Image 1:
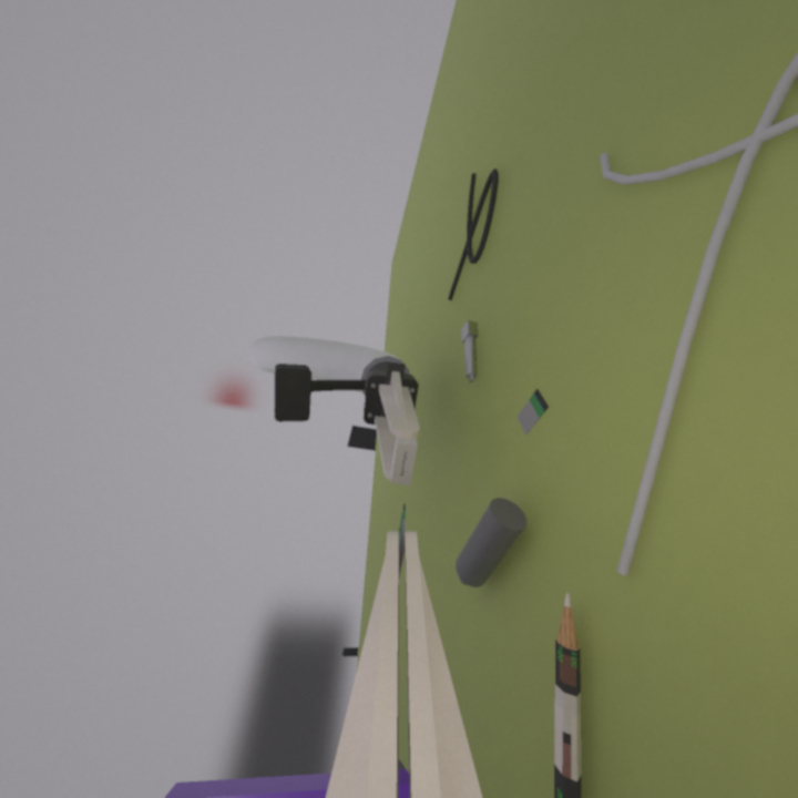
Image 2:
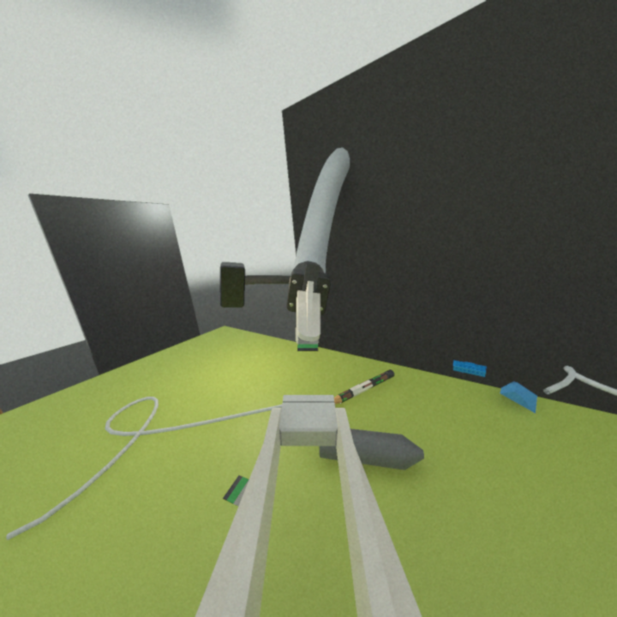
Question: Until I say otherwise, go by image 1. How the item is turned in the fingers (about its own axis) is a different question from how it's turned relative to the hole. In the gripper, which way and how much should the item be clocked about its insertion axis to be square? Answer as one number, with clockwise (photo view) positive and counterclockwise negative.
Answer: -9°
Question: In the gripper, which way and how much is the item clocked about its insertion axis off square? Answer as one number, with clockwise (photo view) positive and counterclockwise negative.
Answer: 9°
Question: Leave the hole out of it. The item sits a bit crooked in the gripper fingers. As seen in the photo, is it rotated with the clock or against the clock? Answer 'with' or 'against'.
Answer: with
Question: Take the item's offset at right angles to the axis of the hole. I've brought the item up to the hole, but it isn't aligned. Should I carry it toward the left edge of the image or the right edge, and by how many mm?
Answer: The right edge, 1.7 mm
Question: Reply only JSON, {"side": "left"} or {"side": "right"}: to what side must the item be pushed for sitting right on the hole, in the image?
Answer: {"side": "right"}
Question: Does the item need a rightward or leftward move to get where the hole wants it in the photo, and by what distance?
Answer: Rightward, 1.7 mm
